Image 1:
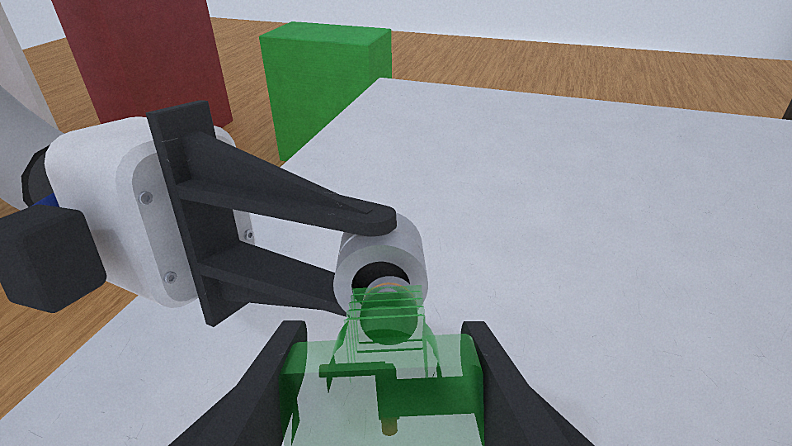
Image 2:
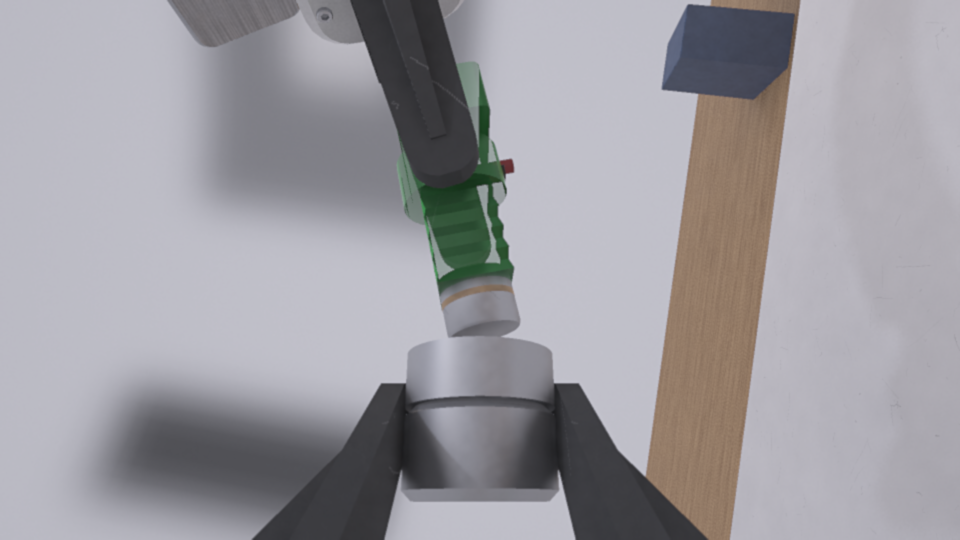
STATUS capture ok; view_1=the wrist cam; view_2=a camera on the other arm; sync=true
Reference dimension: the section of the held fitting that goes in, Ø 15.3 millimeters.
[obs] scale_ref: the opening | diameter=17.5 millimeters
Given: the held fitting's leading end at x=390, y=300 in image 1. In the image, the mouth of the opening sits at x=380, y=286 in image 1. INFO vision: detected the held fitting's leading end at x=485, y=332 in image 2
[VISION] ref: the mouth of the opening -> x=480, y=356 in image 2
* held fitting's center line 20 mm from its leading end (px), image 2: x=465, y=244
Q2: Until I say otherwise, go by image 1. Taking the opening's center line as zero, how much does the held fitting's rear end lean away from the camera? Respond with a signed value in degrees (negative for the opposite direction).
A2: -11.8
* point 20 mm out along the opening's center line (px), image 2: x=480, y=262
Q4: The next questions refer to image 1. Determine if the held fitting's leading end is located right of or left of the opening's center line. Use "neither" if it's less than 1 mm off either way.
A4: right
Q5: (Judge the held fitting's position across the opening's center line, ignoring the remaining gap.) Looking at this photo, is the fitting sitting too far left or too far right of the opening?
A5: It's sitting too far right.
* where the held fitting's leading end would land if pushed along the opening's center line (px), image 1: x=389, y=289
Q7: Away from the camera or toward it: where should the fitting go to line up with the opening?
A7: Toward it
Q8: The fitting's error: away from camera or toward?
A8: Away from the camera.
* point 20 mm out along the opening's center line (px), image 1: x=380, y=329
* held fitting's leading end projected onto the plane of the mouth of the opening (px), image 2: x=485, y=359
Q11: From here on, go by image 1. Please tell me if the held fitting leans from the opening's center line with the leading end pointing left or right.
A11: right
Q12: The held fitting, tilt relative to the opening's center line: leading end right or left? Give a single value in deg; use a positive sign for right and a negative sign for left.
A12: 2.2
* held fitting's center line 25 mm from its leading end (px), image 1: x=387, y=342
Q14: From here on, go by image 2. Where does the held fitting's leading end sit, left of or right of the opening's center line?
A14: right
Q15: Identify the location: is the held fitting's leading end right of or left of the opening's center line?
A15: right
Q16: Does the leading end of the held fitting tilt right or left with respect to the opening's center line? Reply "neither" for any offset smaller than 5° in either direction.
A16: right
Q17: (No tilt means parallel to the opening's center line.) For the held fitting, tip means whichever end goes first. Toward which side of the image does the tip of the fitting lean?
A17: Right
